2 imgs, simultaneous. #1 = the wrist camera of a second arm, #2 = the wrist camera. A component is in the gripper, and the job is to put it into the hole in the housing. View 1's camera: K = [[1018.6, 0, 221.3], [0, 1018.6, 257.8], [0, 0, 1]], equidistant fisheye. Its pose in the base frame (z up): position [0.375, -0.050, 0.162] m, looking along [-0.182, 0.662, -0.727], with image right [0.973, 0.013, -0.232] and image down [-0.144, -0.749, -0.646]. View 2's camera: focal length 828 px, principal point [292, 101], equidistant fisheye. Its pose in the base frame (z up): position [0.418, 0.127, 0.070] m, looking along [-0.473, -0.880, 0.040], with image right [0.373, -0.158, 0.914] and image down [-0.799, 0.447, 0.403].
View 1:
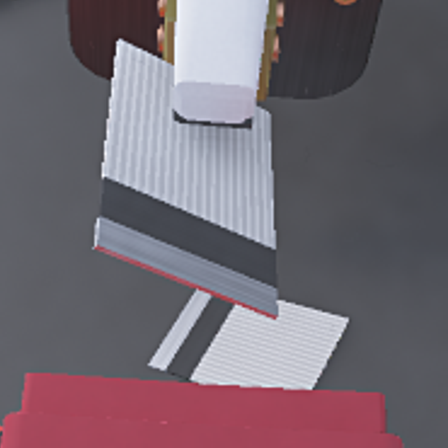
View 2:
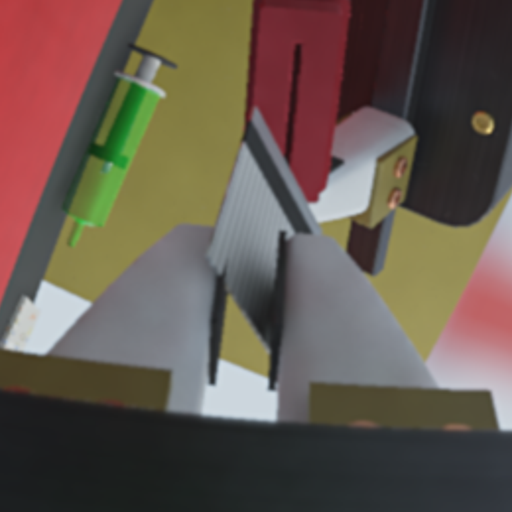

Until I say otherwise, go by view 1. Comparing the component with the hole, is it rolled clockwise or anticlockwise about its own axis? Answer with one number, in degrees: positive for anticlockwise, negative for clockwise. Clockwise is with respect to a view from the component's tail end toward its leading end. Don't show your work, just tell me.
30

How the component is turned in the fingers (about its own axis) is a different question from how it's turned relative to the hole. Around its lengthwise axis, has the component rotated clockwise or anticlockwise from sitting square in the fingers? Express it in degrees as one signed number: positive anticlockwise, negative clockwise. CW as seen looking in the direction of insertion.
30

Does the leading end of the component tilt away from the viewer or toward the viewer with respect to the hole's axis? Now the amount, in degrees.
5 degrees toward

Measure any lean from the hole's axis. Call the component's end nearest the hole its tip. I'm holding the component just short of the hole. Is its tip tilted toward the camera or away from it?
Toward the camera.

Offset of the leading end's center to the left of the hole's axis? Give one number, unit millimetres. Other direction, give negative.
2

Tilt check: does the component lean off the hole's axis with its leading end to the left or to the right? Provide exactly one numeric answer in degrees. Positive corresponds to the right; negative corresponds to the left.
2
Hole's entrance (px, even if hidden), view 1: [203, 411]
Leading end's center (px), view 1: [189, 284]
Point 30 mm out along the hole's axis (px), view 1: [214, 181]
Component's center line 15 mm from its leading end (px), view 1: [192, 184]
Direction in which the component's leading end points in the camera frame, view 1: [0.00, 0.78, -0.62]
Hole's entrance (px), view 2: [291, 111]
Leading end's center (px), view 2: [288, 171]
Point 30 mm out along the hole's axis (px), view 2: [287, 215]
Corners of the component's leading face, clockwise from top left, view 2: [252, 109], [256, 107], [321, 229], [317, 230]
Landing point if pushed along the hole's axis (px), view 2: [290, 122]
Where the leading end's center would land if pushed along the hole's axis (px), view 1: [182, 409]
